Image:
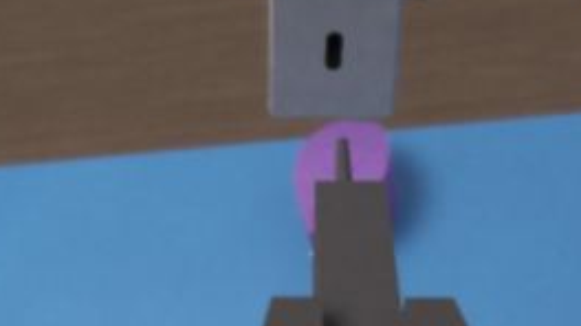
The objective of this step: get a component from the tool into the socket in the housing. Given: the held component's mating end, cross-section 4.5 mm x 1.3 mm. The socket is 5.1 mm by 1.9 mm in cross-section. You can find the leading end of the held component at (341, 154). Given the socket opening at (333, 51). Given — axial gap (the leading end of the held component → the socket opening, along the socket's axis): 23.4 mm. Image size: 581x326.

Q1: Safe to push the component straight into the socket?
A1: Yes. It's lined up and straight, so slide it straight in.
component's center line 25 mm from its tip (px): (353, 303)
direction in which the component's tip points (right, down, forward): [0.02, -0.63, 0.77]
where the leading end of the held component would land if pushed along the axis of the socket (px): (333, 51)
